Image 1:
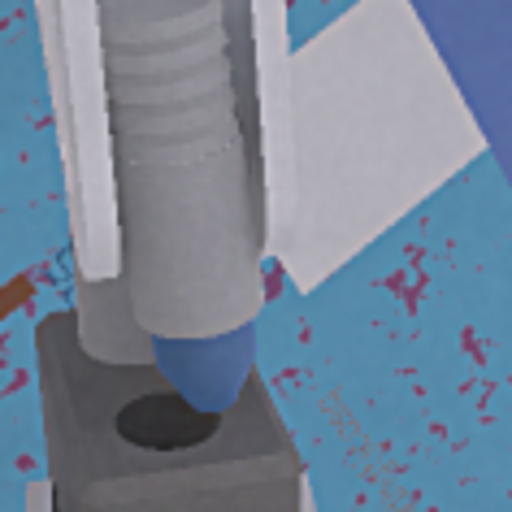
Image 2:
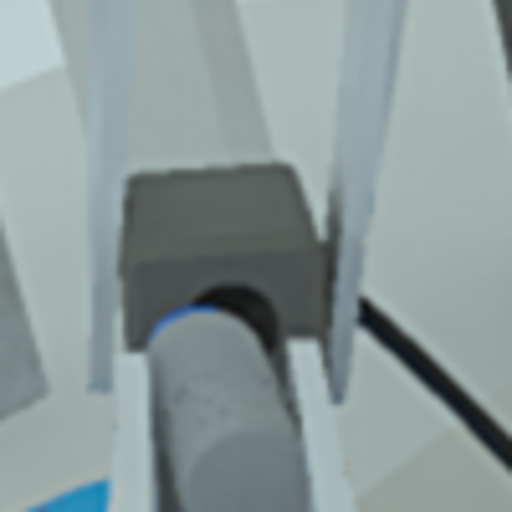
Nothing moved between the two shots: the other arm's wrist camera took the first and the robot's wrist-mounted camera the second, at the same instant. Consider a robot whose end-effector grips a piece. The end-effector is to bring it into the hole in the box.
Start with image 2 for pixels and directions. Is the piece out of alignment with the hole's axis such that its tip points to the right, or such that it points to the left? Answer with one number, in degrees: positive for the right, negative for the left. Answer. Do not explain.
-6

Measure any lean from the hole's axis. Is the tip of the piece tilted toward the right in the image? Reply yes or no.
no

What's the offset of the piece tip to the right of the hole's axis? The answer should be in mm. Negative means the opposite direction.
-5

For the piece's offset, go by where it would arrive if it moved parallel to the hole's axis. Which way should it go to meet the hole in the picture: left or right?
Right
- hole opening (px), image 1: x=167, y=420
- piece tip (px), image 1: x=213, y=399
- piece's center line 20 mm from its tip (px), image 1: x=187, y=231
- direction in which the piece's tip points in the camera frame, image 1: [0.18, 0.85, 0.50]
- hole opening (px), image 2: x=231, y=329
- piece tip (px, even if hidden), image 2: x=189, y=334
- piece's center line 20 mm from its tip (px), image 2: x=213, y=397
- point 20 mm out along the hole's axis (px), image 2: x=240, y=393
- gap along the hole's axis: 2 mm
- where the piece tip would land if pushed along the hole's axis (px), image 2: x=188, y=328
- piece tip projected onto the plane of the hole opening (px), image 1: x=213, y=416
